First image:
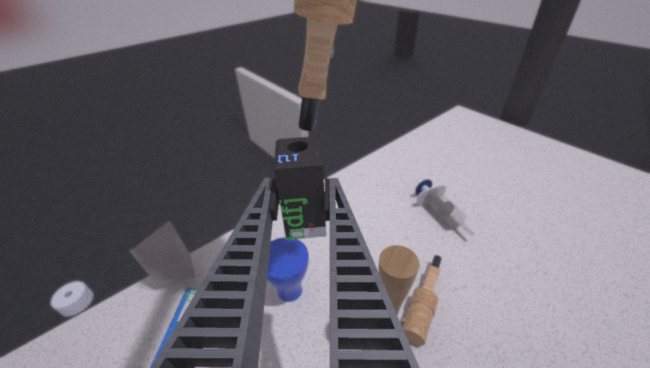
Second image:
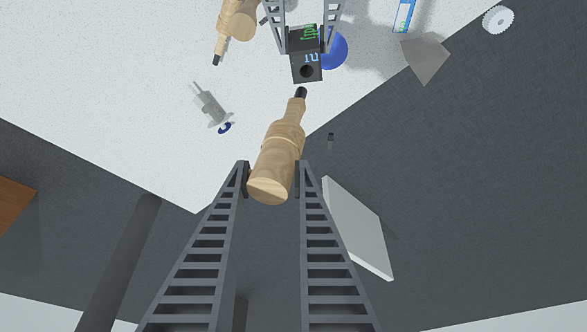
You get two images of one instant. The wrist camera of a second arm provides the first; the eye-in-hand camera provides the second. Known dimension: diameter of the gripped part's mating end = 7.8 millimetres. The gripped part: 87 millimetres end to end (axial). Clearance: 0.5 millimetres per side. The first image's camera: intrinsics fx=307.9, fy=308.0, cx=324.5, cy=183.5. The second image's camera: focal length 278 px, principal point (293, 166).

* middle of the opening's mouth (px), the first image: (297, 145)
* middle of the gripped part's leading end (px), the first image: (306, 127)
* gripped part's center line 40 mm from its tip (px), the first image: (320, 32)
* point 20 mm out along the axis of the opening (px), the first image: (292, 101)
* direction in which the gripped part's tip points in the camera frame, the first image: [-0.17, 0.76, 0.62]
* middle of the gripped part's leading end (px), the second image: (301, 91)
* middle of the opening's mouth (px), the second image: (306, 71)
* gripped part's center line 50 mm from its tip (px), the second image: (285, 139)
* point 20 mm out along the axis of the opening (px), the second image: (307, 88)
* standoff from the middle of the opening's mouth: 1.8 mm
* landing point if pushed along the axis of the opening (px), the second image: (301, 89)
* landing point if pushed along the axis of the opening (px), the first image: (307, 130)
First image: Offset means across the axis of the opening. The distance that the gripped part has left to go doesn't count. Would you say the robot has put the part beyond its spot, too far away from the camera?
Yes
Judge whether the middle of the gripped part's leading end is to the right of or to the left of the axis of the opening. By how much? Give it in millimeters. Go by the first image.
right, 4.9 mm
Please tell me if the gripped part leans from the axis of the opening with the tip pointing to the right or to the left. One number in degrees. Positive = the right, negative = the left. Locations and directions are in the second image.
12
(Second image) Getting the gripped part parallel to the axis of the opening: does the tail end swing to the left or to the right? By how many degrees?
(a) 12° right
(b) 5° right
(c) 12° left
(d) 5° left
a
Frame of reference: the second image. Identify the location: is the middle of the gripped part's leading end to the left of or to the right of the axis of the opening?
left
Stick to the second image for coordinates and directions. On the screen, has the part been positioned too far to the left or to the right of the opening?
It has been positioned too far to the left.
